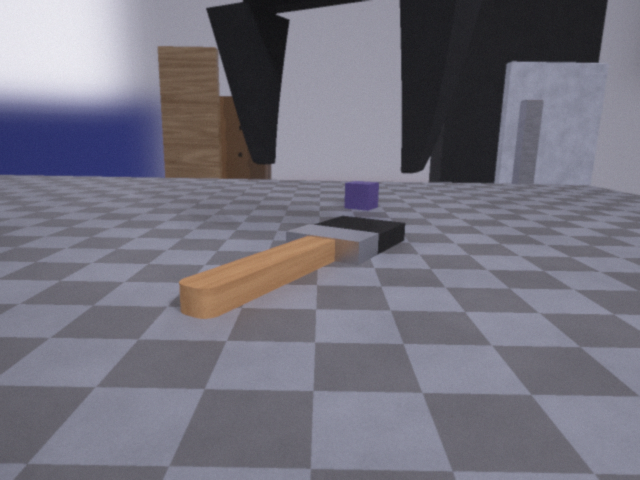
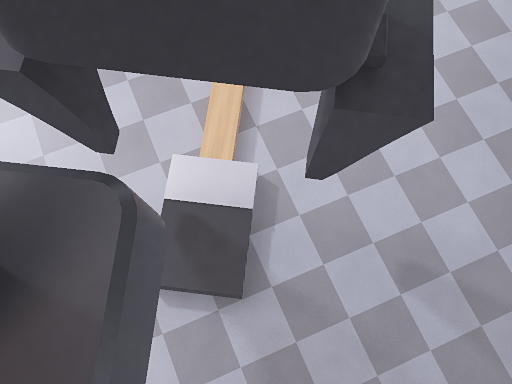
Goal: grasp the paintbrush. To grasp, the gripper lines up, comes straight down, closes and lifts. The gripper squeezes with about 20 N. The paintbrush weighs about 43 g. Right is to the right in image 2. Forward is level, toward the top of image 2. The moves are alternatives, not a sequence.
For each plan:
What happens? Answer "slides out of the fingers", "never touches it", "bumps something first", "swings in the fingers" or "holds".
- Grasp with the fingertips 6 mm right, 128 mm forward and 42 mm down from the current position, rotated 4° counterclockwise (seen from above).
never touches it
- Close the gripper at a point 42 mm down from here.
holds
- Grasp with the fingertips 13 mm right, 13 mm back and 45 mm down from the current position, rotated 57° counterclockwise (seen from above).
bumps something first
